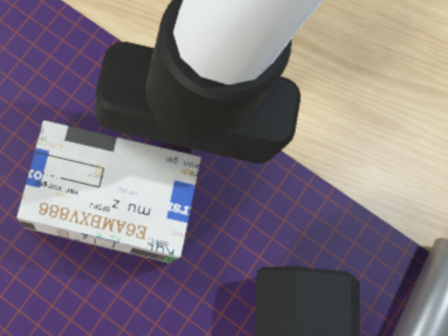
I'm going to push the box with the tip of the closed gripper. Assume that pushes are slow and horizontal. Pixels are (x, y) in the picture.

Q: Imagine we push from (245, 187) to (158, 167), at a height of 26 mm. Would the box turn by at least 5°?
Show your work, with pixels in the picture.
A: In the picture, it goes mostly left.
The center of mass is at (109, 193).
The push's line passes above the center of mass.
Pushing left, above the center of mass, turns it counterclockwise.
Answer: Yes
